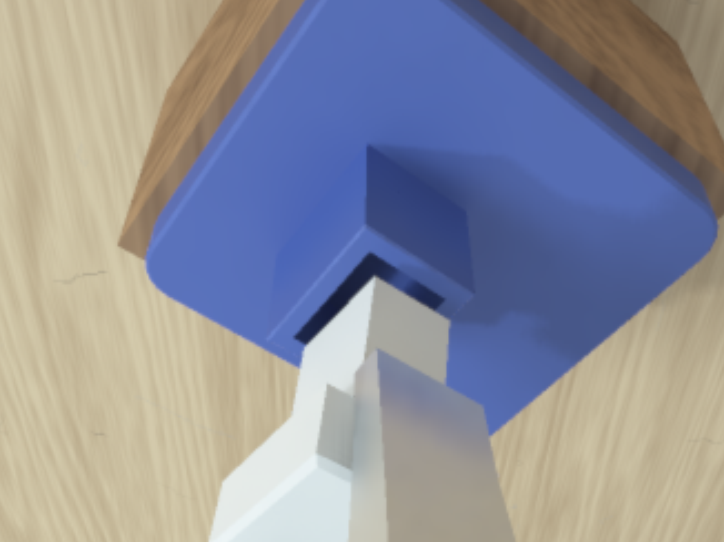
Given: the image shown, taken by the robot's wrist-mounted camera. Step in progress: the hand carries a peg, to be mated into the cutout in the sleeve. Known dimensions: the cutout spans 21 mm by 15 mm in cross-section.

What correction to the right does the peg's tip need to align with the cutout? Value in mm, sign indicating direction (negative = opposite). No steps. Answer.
-1.3
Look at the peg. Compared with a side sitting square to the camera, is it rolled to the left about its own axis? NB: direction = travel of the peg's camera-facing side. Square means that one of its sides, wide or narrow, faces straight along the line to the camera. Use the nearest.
No
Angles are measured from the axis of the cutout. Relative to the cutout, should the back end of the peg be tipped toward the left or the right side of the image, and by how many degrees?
Toward the right side, 5 degrees
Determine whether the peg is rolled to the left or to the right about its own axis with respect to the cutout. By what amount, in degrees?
1° left
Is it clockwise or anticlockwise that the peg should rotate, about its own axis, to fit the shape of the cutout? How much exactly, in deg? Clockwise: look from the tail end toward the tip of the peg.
1° clockwise
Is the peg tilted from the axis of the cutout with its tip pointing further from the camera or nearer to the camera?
Nearer
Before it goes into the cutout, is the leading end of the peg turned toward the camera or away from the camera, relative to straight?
toward
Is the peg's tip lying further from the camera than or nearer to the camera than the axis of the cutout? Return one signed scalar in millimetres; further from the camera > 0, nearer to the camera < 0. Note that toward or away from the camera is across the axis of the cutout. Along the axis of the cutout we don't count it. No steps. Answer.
1.0
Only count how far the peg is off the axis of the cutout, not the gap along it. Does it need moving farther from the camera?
No.
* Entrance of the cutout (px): [368, 319]
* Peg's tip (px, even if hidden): [375, 329]
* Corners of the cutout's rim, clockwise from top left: [369, 251], [446, 299], [366, 379], [292, 337]
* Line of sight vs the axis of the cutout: 38°
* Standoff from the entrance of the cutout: 1.4 mm
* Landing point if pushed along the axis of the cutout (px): [375, 323]
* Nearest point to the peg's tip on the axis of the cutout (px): [367, 324]
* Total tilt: 8°
